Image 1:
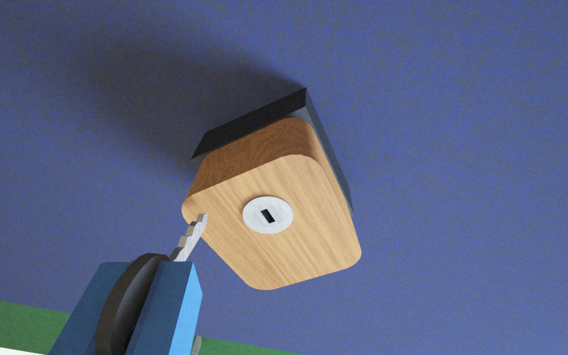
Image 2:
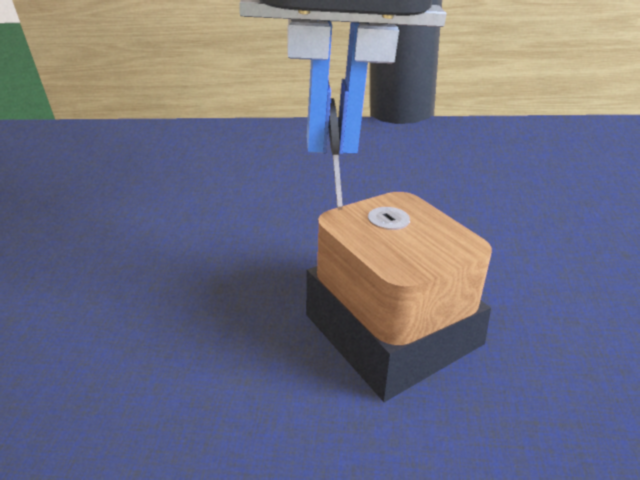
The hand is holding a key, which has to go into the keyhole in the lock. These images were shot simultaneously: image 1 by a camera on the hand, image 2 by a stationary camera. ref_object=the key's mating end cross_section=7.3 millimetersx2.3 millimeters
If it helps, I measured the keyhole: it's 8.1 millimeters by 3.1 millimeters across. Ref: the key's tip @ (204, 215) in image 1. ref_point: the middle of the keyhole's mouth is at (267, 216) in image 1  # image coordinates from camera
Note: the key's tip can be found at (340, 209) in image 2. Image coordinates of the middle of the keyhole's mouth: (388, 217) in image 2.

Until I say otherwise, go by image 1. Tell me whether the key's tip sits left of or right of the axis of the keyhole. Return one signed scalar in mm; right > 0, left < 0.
-25
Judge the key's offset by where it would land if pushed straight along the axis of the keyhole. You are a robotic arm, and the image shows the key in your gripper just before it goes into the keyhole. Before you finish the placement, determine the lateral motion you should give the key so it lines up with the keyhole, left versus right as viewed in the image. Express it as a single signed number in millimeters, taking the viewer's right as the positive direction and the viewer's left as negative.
+25 mm
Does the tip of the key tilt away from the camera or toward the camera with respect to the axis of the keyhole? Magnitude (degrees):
Away, 8.0 degrees
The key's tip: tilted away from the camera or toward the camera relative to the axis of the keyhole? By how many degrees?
Away, 8.0 degrees
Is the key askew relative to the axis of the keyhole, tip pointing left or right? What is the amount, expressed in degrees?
Right, 8.0 degrees
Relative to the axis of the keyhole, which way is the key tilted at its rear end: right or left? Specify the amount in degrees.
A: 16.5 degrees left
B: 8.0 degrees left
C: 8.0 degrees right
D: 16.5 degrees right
B
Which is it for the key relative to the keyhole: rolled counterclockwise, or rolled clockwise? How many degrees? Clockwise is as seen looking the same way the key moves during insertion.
Clockwise, 28.1 degrees
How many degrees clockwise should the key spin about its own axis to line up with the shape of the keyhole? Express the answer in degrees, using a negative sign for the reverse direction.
-28.1
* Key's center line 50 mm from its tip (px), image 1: (125, 335)
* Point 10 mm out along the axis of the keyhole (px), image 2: (390, 200)
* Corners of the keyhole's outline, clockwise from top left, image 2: (381, 214), (386, 212), (396, 219), (391, 221)
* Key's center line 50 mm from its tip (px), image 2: (331, 112)
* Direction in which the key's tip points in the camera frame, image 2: [0.09, 0.91, 0.41]
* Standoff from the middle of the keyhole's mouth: 3 mm
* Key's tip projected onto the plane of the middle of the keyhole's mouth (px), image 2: (339, 215)
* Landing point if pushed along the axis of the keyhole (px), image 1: (206, 210)
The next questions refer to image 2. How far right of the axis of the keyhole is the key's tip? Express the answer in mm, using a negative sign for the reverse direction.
-25
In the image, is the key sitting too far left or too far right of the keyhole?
Left
